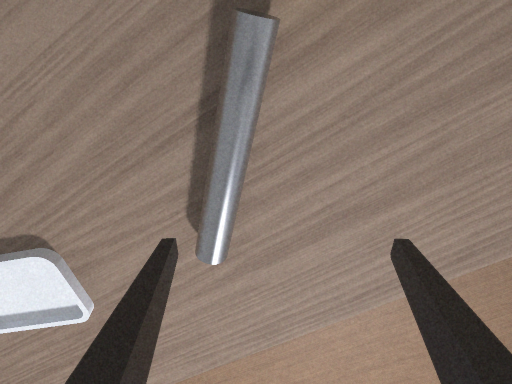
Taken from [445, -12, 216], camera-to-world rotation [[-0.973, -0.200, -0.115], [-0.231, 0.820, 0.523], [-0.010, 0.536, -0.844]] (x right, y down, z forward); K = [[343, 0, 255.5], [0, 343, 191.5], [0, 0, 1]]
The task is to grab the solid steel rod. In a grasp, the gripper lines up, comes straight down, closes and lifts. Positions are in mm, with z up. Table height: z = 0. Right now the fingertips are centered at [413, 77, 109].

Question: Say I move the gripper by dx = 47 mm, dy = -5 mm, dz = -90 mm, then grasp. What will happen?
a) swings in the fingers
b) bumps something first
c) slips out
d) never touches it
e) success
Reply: c

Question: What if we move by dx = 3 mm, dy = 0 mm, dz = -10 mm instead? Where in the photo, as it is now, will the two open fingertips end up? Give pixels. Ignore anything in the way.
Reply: [175, 228] and [378, 229]

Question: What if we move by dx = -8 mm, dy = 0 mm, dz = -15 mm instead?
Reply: [201, 227] and [398, 227]
